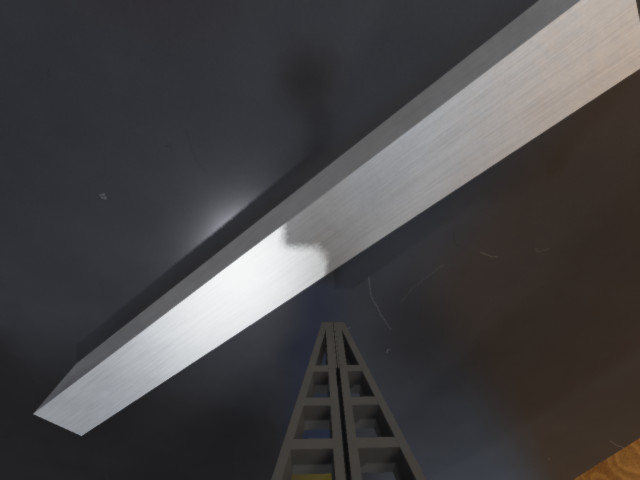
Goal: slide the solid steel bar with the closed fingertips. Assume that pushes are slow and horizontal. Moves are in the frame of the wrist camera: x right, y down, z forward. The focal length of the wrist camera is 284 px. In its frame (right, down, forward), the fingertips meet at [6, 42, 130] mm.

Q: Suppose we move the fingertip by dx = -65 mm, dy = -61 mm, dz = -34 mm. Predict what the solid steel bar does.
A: It slides, and turns counterclockwise by about 25° (seen from above).

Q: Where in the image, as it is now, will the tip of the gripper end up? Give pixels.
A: [143, 183]

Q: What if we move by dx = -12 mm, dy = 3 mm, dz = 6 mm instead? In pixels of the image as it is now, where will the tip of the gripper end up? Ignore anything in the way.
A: [306, 334]

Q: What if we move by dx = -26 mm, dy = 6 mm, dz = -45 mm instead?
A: [252, 400]

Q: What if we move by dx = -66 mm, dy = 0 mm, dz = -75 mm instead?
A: [4, 458]
